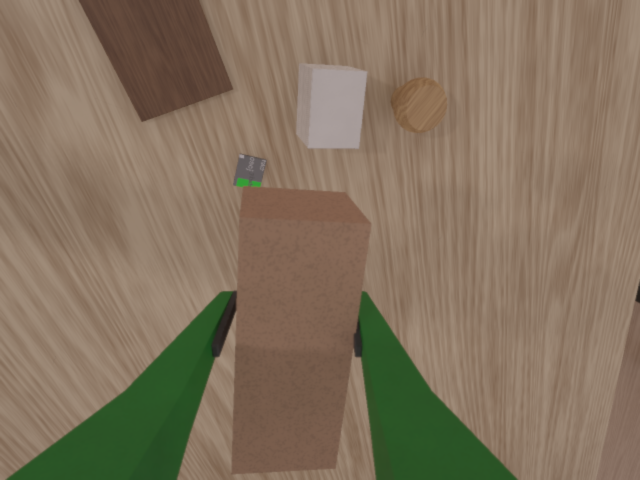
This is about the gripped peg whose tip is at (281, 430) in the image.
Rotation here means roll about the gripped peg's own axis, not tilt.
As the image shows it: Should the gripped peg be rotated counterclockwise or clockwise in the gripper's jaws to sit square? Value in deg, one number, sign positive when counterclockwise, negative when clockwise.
-8
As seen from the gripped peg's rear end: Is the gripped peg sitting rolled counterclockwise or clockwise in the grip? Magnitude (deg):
8 degrees counterclockwise
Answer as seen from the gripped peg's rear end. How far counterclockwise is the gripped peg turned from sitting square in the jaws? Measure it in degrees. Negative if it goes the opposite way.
+8
